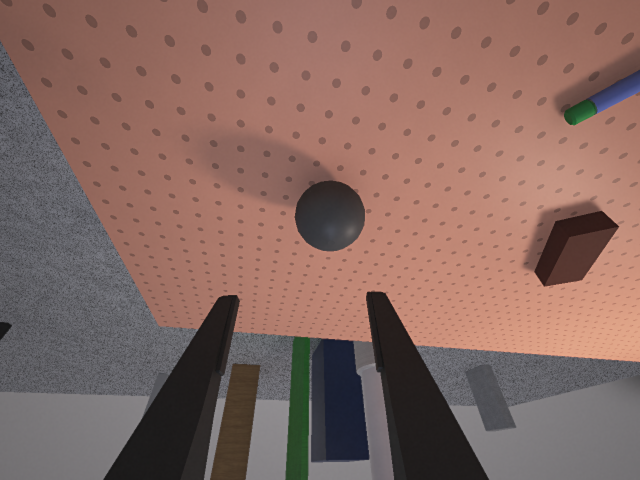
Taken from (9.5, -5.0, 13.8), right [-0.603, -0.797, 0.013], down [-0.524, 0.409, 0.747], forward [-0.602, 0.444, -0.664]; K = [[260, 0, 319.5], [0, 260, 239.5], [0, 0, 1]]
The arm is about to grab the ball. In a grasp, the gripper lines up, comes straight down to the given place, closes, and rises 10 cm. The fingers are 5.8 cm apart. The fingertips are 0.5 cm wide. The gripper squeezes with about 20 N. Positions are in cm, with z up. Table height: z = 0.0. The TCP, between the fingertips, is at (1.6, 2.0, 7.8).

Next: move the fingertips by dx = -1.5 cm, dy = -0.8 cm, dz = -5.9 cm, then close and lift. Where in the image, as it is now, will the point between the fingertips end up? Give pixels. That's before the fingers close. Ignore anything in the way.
(330, 216)

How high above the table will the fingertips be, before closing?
1.9 cm

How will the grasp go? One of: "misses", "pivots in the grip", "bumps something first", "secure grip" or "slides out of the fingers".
secure grip
